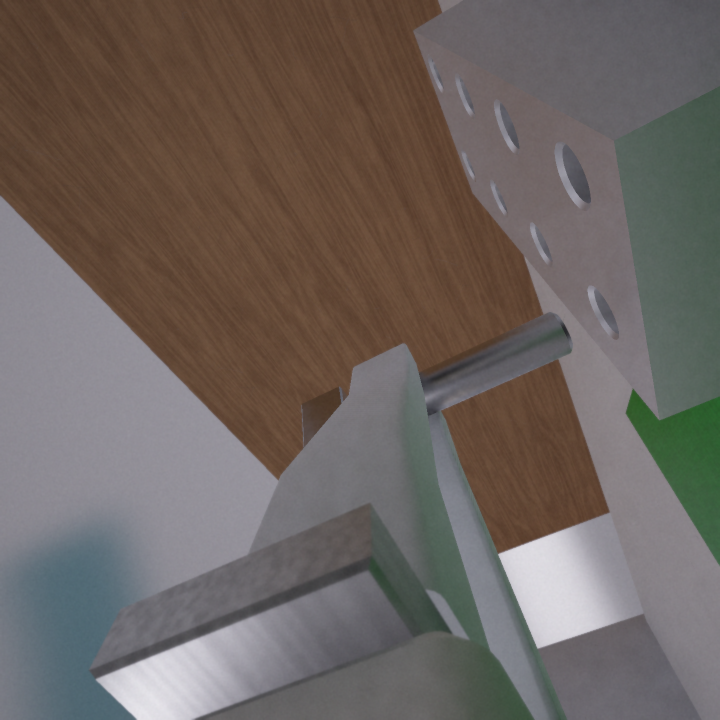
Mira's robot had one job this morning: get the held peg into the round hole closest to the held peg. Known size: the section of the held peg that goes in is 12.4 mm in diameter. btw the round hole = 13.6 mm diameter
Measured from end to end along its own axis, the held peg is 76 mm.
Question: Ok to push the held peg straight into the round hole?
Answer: Yes. It's lined up and straight, so slide it straight in.
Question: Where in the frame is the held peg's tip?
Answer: [563, 330]
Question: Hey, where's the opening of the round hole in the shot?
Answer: [602, 312]
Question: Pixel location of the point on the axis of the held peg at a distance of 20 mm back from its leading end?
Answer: [494, 362]
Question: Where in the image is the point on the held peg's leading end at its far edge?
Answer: [560, 332]
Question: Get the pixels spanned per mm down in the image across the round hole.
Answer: 3.8
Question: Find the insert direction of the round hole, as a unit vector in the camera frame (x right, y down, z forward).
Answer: [0.89, -0.42, -0.19]
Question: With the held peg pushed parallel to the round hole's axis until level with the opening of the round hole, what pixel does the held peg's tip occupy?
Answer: [603, 312]
